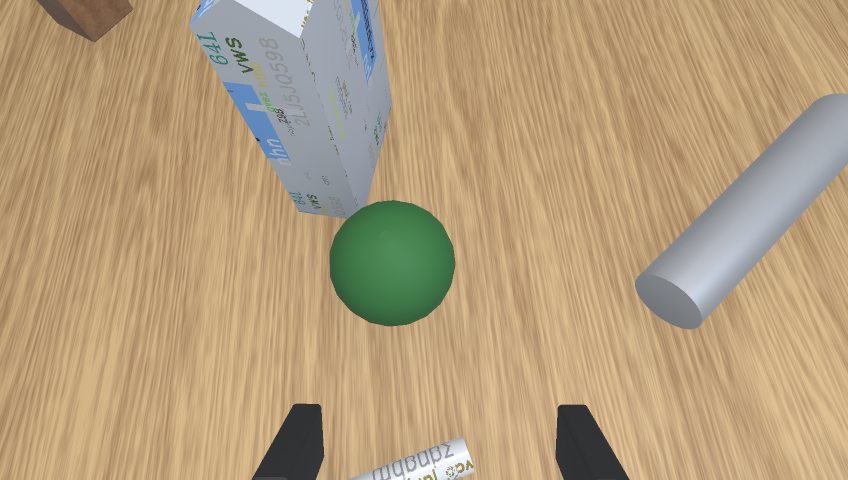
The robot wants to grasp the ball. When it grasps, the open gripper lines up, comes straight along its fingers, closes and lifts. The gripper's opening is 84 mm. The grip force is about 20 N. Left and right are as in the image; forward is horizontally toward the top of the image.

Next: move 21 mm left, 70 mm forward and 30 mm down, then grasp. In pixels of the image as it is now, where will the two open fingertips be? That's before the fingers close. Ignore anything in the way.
[306, 277] and [480, 277]

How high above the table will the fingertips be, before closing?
32 mm

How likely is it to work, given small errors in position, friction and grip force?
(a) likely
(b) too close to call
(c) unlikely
a

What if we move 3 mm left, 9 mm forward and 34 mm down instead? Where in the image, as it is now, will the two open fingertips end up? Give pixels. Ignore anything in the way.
[336, 410] and [529, 411]

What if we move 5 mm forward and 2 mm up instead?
[323, 417] and [555, 418]

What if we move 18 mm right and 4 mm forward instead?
[373, 420] and [605, 421]

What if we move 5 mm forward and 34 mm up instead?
[299, 409] and [580, 410]

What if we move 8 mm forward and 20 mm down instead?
[336, 410] and [542, 411]

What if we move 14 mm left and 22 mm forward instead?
[291, 369] and [512, 370]

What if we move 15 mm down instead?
[331, 432] and [547, 433]

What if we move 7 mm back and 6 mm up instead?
[317, 453] and [562, 454]
